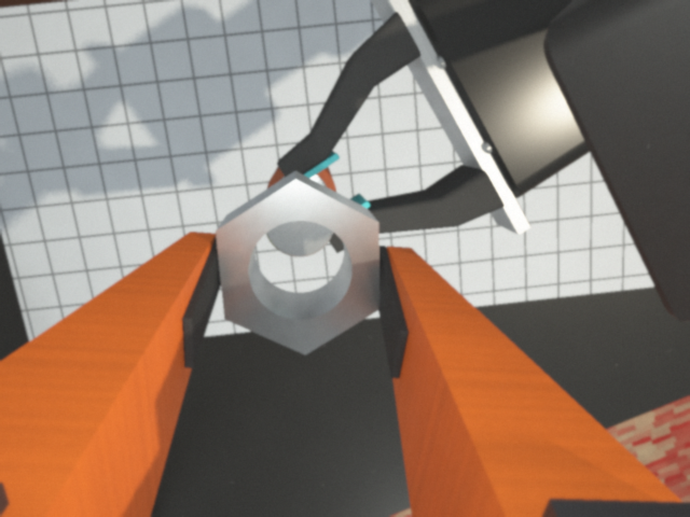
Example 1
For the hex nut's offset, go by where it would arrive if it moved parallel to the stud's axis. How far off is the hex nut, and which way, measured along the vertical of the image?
2.4 mm toward the bottom
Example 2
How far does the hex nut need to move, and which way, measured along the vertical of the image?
2.4 mm toward the top
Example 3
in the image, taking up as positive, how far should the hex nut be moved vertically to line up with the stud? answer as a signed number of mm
+2.4 mm
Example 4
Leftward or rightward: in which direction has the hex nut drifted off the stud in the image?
Rightward
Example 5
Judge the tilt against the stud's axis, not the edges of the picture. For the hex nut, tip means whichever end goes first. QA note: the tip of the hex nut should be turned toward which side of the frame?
Right
